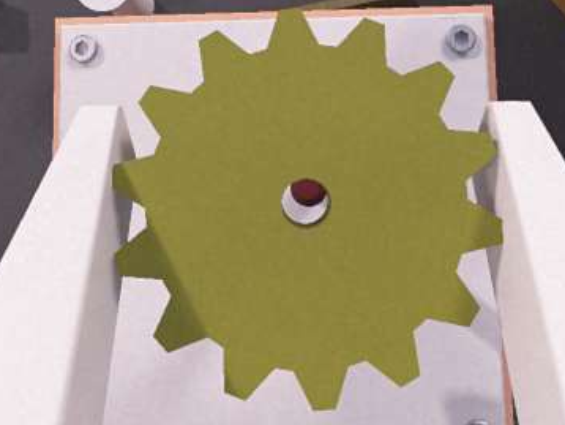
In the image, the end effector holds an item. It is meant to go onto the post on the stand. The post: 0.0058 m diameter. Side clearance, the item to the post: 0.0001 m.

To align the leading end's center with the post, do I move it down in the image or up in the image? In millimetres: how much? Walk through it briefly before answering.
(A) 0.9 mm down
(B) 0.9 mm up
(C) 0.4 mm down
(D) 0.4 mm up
Leading end at [304, 200], post at [308, 188]
Gap along the axis ≈ 17.0 mm
Pushed straight on, it lands at [308, 194]
Its miss has a component of 5.8 px down in the image
Scale that way ≈ 6.54 px/mm
Offset = 5.8 / 6.54 = 0.9 mm
Answer: B
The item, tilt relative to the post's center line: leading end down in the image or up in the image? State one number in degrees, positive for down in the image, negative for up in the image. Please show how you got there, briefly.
Leading end at [304, 200]
10 mm back along its center line: [307, 204]
If it were straight, that would be at [302, 204]
The difference has a component of 0.3 px down in the image
At about 8.46 px/mm, that's 0.3 / 8.46 = 0.0 mm
Its back end leans asin(0.0 / 10) = 0° that way
Answer: 0
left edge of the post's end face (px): [298, 188]
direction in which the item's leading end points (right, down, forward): [0.01, 0.11, 0.99]
